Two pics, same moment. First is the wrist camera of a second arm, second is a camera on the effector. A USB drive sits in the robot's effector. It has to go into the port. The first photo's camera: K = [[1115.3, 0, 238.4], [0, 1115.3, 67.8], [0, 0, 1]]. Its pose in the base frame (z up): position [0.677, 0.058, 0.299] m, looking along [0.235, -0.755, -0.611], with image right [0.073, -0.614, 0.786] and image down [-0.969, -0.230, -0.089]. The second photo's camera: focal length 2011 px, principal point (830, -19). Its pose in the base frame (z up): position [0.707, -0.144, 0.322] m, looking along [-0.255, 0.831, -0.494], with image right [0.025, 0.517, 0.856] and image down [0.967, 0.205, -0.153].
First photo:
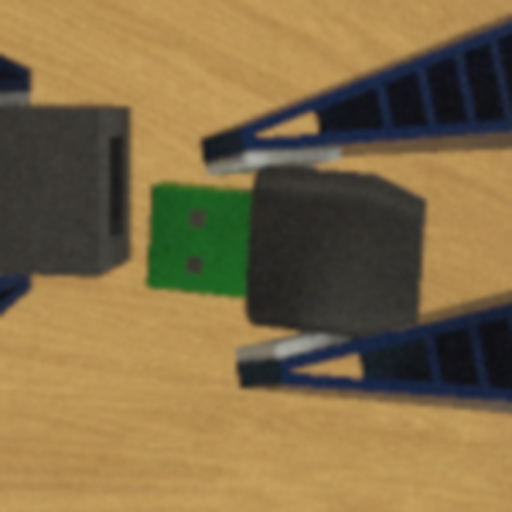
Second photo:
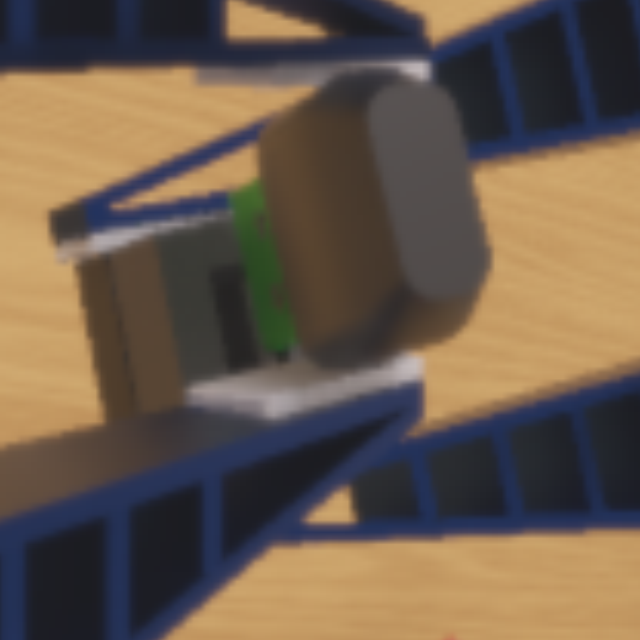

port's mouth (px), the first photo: (115, 188)
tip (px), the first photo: (153, 233)
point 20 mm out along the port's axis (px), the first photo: (283, 192)
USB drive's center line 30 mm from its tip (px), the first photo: (414, 259)
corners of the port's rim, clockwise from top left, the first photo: (109, 137), (122, 134), (122, 236), (109, 243)
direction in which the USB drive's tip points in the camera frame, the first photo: [-0.97, -0.06, 0.22]
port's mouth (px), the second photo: (254, 342)
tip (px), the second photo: (274, 266)
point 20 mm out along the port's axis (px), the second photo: (347, 322)
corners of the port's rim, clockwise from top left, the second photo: (207, 268), (269, 255), (301, 415), (239, 431)
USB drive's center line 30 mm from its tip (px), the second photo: (425, 191)
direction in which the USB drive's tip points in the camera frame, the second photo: [-0.53, 0.27, 0.80]
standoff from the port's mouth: 4.9 mm
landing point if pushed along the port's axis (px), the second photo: (254, 272)
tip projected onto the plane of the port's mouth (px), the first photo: (113, 232)
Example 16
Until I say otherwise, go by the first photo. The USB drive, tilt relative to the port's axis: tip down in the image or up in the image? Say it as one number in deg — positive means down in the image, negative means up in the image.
-3
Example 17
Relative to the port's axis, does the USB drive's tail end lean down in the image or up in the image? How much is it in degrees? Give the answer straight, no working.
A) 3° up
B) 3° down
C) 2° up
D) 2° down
B
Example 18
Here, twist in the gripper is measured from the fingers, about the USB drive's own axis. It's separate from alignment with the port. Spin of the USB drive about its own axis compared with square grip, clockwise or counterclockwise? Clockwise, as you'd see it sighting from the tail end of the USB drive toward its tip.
counterclockwise
